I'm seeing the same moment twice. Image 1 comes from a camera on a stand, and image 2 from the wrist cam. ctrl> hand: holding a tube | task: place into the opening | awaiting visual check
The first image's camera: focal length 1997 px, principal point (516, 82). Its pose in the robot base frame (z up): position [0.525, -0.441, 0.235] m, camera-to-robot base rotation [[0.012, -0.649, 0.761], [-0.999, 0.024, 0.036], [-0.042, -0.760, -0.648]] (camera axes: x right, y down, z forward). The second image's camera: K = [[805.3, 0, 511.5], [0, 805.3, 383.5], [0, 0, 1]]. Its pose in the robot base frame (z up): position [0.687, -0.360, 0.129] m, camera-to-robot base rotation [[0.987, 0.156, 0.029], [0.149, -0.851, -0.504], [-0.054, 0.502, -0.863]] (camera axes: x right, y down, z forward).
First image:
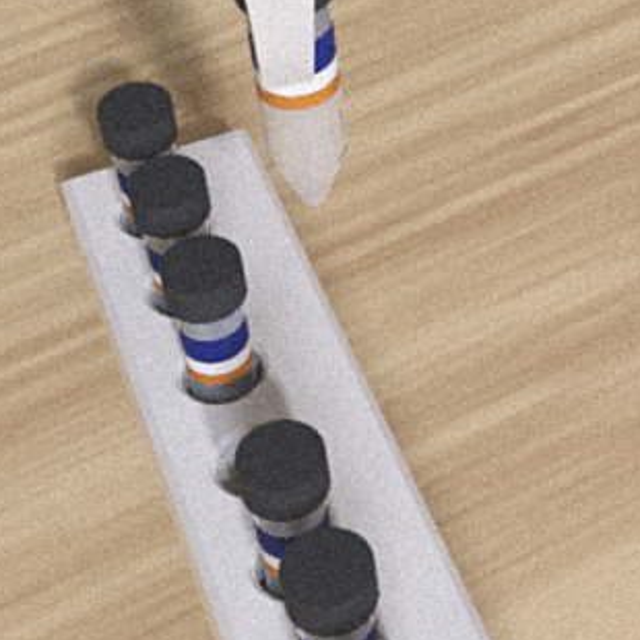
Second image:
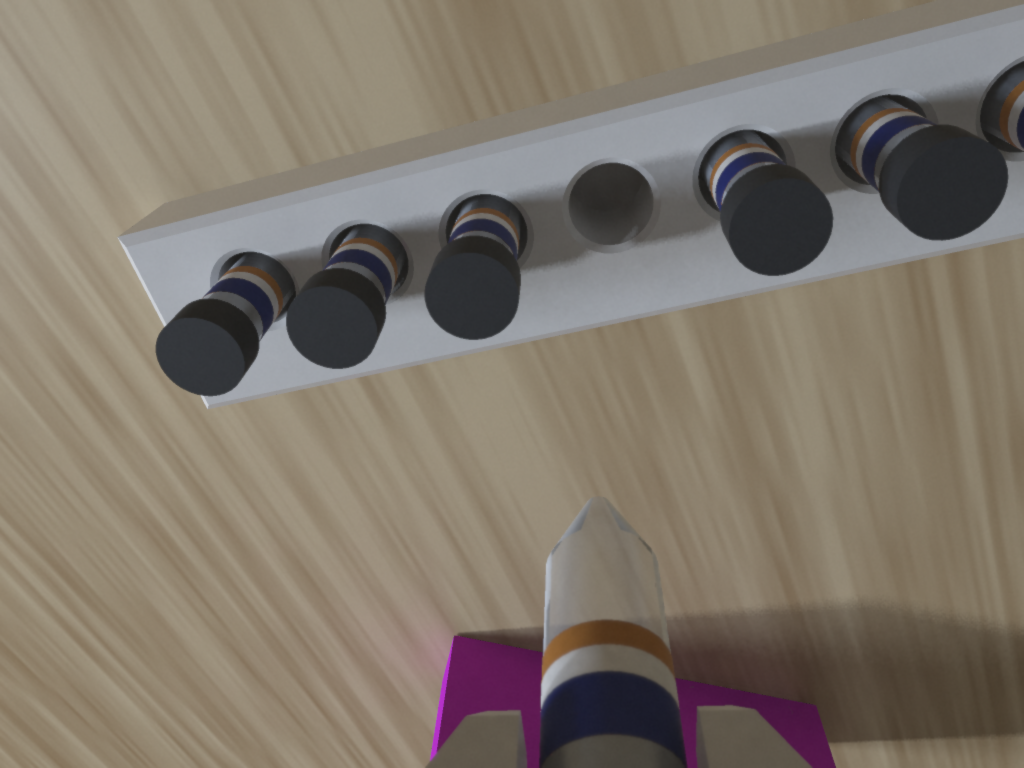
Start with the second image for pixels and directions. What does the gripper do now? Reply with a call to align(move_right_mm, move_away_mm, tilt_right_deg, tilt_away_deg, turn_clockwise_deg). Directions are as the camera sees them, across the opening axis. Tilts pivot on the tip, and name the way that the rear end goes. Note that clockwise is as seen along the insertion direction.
align(5.0, -12.3, 0, 0, 0)
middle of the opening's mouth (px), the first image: (258, 459)
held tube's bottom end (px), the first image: (314, 199)
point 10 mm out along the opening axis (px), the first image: (249, 412)
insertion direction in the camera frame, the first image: [0.04, 0.76, 0.65]
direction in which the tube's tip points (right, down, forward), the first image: [0.03, 0.76, 0.65]
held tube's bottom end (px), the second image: (598, 506)
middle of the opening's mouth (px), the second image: (611, 206)
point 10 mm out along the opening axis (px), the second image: (615, 231)
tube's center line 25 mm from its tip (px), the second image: (611, 742)
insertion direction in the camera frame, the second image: [0.05, -0.50, 0.86]
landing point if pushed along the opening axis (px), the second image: (585, 291)
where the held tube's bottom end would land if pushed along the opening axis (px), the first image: (353, 464)
